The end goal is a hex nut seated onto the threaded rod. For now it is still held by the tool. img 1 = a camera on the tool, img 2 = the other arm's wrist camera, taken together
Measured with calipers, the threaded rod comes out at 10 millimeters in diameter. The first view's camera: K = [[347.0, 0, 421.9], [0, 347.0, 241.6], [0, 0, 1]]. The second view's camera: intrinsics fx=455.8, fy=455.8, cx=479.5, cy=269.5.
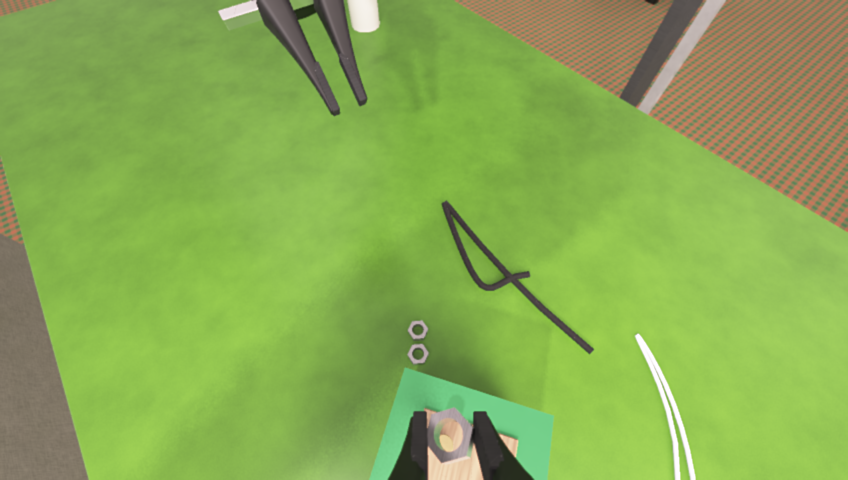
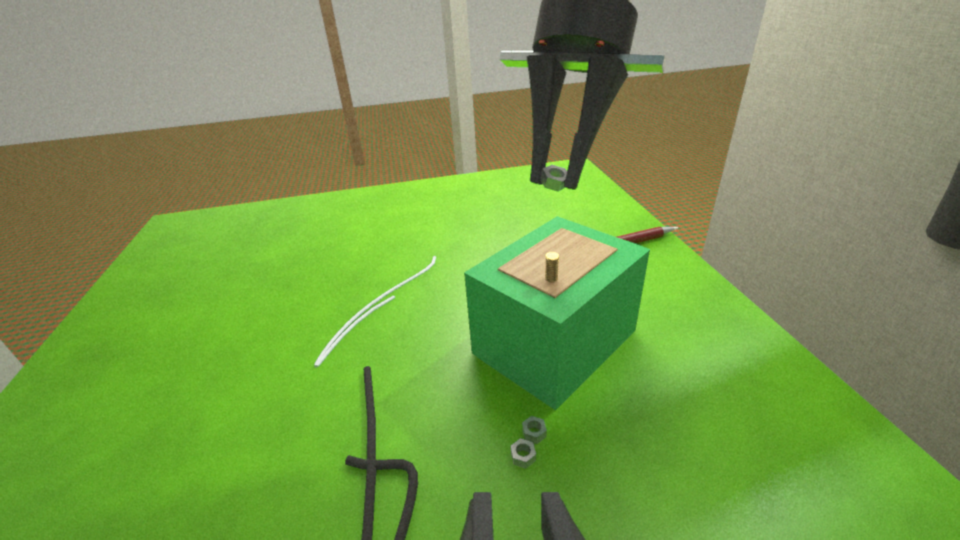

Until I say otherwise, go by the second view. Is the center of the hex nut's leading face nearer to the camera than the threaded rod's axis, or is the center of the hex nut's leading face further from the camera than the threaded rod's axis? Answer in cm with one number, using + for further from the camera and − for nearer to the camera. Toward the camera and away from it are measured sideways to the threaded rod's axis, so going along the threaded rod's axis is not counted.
-0.21

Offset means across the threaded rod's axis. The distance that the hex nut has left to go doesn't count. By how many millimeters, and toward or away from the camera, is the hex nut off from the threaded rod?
2.1 mm toward the camera.

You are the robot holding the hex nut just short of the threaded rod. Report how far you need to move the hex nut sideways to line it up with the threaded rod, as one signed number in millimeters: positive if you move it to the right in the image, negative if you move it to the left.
+1.3 mm

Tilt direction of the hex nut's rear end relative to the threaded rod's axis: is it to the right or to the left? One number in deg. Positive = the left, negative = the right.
-14.2

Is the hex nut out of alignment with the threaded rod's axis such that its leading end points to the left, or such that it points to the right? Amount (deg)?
14.2° left

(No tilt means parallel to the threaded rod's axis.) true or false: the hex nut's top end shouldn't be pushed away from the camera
false

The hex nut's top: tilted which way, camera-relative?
Toward the camera.
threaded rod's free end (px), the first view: (443, 444)
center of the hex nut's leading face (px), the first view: (453, 437)
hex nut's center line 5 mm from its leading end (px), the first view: (450, 435)
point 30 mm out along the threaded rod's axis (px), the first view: (447, 444)
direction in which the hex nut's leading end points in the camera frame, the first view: [0.29, 0.55, 0.78]
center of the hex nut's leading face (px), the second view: (553, 183)
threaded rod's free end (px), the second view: (552, 255)
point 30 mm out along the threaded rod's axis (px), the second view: (553, 218)
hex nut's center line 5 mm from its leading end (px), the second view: (555, 177)
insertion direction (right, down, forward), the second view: [0.06, 0.83, 0.56]
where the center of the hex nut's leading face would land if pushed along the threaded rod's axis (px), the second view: (550, 257)
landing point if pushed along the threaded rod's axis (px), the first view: (444, 439)

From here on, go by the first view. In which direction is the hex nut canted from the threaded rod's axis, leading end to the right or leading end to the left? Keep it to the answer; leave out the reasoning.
right

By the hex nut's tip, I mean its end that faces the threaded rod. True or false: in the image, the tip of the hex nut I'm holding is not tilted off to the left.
True
